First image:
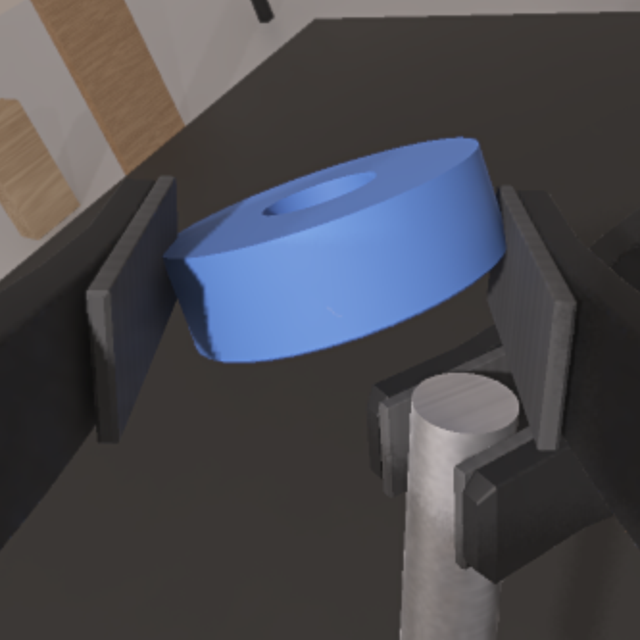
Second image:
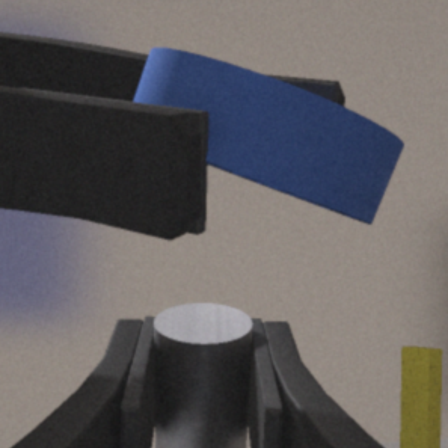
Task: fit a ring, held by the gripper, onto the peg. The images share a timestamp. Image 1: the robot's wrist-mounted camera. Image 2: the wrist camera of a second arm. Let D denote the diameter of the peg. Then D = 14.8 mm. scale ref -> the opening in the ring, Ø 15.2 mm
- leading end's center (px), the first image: (352, 286)
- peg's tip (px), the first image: (465, 401)
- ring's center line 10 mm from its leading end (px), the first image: (326, 214)
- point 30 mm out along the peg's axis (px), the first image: (480, 197)
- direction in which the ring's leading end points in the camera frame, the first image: [0.32, 0.93, 0.17]
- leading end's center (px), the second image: (247, 179)
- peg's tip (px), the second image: (203, 322)
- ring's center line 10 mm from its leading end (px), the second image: (270, 118)
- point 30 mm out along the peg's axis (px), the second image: (206, 116)
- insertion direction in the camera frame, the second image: [-0.02, 0.92, 0.39]
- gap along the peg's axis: 0.0184 m
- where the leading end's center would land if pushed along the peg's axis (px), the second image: (243, 287)
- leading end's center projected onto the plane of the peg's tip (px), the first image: (349, 410)
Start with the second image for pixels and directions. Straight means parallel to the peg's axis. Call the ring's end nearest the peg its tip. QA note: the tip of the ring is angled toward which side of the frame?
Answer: Left
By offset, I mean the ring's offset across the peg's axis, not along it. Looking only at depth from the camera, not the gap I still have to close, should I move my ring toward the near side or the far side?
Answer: Toward the near side.
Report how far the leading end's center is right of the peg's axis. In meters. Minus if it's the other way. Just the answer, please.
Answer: 0.0062
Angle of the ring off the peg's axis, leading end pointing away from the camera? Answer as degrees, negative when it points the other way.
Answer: -12
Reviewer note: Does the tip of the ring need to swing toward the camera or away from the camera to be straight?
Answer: The tip needs to swing 12° away from the camera.
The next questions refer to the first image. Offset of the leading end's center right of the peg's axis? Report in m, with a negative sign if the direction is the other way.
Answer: -0.0156
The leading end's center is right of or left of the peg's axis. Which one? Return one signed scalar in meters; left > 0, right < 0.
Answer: 0.0156
